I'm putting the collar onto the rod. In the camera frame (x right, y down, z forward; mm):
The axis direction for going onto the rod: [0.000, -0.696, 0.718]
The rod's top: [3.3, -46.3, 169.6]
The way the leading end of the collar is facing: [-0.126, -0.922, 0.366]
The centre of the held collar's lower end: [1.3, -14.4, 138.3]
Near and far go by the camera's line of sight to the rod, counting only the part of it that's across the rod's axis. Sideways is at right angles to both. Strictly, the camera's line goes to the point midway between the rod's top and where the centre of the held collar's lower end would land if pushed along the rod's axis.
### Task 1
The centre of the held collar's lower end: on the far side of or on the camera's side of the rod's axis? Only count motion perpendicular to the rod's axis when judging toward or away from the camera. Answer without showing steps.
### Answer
Far side
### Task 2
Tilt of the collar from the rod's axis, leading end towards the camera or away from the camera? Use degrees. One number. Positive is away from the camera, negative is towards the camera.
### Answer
-24
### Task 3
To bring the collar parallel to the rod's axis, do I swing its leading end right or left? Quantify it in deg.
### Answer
7° right
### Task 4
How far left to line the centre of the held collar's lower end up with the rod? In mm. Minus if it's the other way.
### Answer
-2.0
